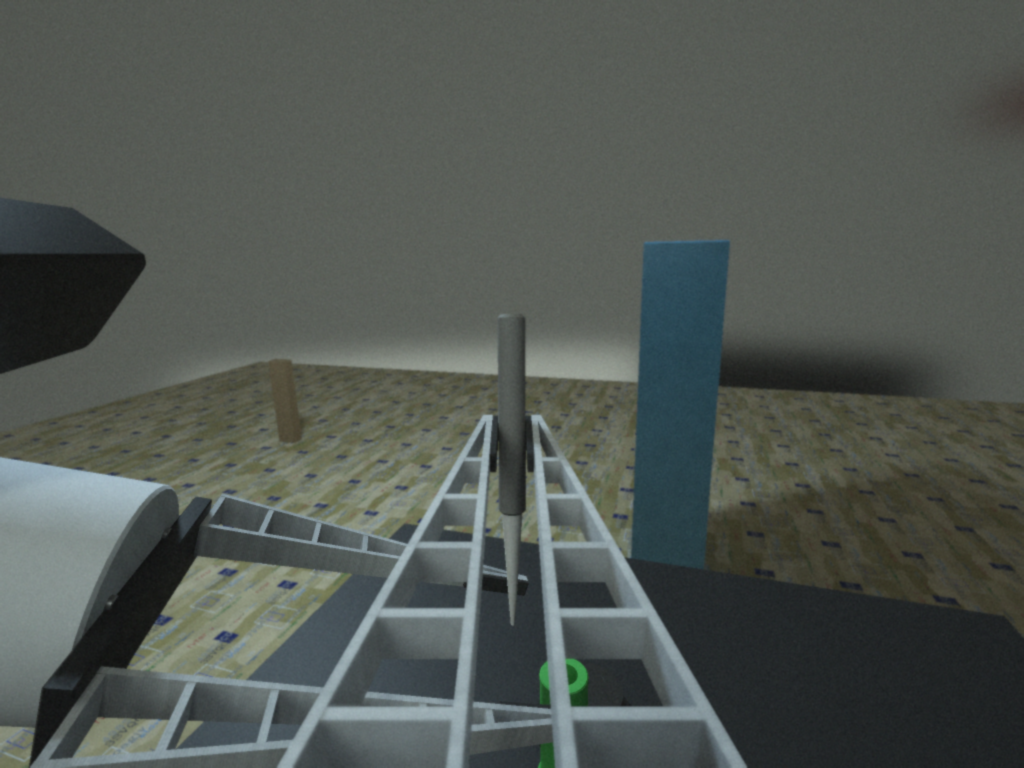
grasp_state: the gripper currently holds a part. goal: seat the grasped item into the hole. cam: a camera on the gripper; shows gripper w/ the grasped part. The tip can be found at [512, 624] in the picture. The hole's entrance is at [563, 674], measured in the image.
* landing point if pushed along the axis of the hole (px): [514, 676]
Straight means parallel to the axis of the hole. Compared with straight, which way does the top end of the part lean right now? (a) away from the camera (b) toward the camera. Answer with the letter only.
a
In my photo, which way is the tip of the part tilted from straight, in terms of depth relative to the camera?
Toward the camera
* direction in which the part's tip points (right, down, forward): [0.00, 1.00, 0.08]
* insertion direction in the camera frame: [0.02, 0.97, 0.25]
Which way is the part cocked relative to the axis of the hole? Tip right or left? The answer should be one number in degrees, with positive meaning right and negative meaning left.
-1
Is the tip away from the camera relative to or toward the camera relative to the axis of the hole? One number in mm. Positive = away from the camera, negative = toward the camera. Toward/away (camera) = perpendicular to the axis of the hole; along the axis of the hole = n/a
-1.2
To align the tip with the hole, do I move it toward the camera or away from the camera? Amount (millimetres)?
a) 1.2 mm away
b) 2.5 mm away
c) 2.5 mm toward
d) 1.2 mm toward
a
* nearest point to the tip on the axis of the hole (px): [564, 622]
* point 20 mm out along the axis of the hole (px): [564, 623]
